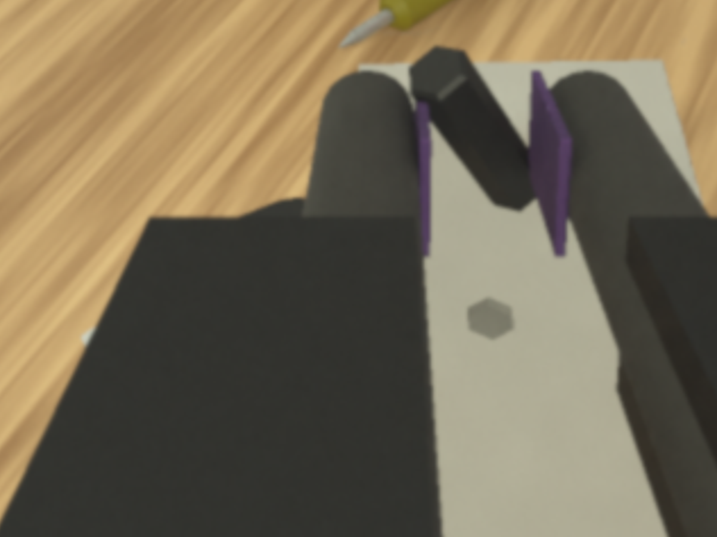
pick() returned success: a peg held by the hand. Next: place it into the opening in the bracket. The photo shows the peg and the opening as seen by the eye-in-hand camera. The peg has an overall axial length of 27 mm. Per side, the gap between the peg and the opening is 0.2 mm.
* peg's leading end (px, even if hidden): (518, 187)
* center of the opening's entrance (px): (490, 318)
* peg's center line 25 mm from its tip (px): (443, 81)
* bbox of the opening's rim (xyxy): [467, 298, 514, 339]
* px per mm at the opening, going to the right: 6.4
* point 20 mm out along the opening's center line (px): (499, 236)
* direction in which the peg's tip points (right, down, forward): [0.41, 0.51, 0.76]
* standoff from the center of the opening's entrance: 4.06 cm
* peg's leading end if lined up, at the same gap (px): (509, 137)
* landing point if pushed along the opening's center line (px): (497, 366)
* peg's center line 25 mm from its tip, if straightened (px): (536, 38)
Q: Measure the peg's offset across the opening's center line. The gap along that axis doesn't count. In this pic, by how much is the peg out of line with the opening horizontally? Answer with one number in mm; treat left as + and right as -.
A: -1.9 mm
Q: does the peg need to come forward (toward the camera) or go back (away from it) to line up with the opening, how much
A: back, 8.8 mm
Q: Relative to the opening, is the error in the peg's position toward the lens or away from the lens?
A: Toward the lens
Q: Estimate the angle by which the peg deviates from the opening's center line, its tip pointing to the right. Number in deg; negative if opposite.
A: 23
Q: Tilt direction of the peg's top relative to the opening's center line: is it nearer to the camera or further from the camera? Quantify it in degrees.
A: nearer, 15°
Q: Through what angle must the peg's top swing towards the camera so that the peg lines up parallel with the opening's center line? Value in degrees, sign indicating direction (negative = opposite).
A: -15
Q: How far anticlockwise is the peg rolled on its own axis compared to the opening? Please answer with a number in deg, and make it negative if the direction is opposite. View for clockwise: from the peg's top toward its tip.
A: -1
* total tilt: 27°
